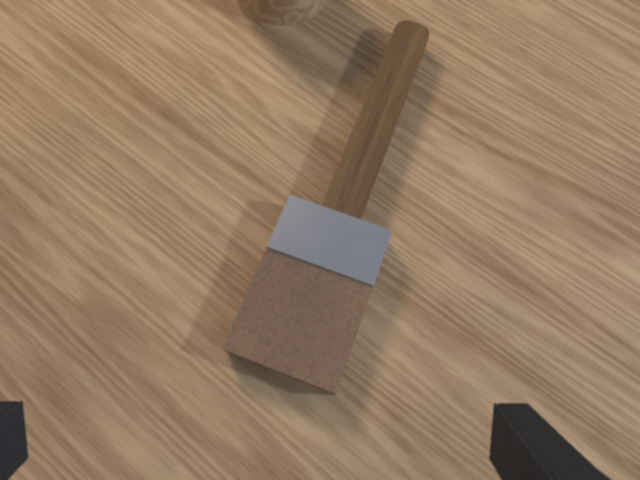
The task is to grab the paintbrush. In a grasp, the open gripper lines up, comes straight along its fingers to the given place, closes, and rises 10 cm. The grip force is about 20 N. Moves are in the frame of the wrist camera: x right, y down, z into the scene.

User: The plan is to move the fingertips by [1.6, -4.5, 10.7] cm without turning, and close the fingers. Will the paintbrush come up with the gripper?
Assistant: Yes
